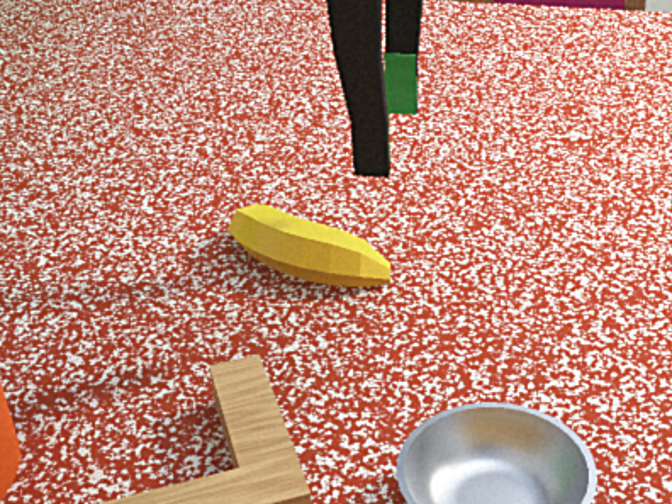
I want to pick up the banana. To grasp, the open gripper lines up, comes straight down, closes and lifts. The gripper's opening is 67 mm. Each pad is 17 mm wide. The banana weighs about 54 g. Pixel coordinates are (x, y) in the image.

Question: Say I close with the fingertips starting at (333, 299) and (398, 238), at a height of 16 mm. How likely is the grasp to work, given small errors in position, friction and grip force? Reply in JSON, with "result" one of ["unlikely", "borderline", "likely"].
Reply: {"result": "borderline"}
